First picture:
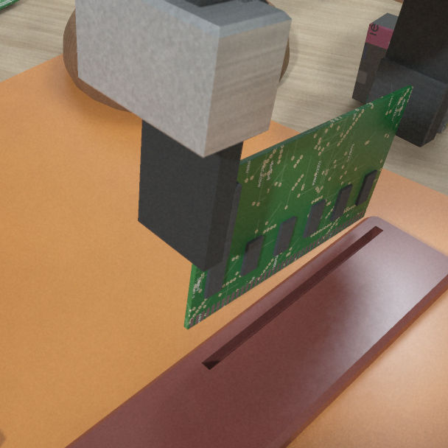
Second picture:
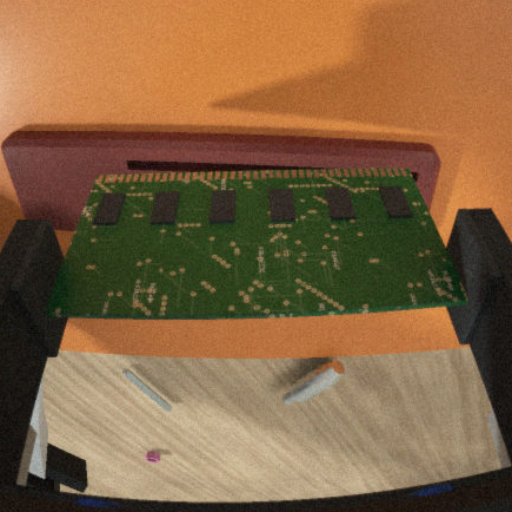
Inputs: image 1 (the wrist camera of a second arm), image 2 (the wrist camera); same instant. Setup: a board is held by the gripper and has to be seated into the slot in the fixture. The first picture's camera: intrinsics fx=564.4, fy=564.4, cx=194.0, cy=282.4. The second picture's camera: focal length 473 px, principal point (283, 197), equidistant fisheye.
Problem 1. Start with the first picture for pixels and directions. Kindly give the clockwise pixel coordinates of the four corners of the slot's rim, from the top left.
(202, 362), (375, 226), (383, 230), (210, 369)
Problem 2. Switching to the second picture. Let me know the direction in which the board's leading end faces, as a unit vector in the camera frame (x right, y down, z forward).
[-0.06, -0.60, 0.79]
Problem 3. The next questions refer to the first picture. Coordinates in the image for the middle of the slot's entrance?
(302, 289)
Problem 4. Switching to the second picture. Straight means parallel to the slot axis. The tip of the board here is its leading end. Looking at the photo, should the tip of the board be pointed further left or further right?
It should be pointed further right.
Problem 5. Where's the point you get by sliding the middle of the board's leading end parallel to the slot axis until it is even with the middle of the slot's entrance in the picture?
(256, 153)
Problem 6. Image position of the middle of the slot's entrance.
(270, 170)
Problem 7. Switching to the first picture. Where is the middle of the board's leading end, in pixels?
(285, 265)
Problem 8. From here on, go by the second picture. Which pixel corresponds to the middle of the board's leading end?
(253, 172)
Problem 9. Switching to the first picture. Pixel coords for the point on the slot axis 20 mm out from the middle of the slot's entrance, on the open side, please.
(312, 244)
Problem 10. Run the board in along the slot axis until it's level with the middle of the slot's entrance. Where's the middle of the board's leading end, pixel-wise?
(281, 286)
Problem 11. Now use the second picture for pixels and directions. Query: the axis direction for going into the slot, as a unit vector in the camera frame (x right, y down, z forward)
[0.05, -0.60, 0.80]
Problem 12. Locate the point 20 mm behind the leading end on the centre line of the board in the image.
(254, 221)
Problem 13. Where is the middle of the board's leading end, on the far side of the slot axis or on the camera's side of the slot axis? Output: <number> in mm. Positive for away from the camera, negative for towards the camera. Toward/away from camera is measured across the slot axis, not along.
-5
